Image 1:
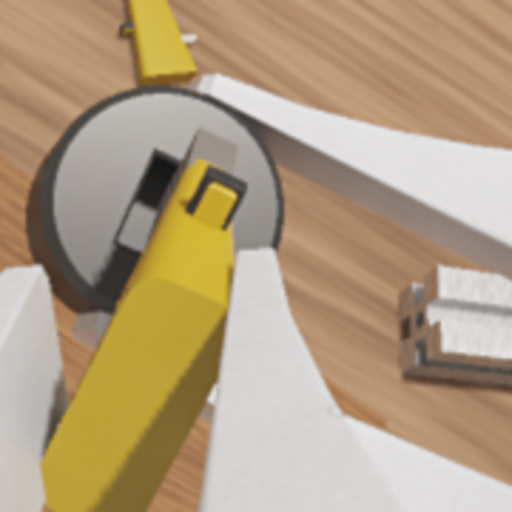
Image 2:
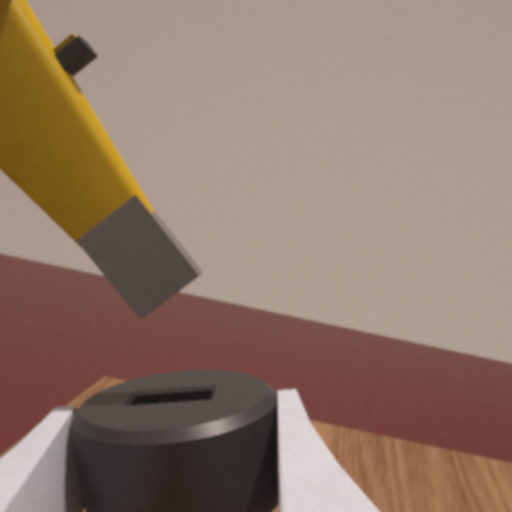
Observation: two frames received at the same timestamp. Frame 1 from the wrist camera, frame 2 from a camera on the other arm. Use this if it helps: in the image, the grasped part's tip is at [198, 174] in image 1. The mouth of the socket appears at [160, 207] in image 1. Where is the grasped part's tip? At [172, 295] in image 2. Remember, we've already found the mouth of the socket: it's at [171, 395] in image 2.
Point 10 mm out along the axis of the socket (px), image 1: [179, 194]
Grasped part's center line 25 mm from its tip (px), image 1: [174, 263]
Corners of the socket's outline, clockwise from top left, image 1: [156, 153], [201, 174], [164, 261], [118, 240]
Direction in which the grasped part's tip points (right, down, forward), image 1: [-0.07, -0.34, 0.94]
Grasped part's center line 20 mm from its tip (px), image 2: [78, 177]
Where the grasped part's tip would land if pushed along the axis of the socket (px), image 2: [184, 394]
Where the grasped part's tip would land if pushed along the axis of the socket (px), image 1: [169, 194]
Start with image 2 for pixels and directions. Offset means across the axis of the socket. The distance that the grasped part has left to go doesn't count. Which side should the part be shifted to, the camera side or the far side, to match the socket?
The far side, 1 mm.
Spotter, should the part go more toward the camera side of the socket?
No
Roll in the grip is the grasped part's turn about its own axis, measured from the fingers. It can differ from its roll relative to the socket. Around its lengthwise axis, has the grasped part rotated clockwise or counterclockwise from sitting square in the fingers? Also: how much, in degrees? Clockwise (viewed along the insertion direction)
32° clockwise
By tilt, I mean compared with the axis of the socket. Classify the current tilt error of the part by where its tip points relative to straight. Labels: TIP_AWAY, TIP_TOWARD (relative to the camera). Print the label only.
TIP_TOWARD
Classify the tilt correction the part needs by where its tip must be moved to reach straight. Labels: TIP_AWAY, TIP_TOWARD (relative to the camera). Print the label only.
TIP_AWAY
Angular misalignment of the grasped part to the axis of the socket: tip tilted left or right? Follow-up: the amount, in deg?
32° right
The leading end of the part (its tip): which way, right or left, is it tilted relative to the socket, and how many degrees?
Right, 32°
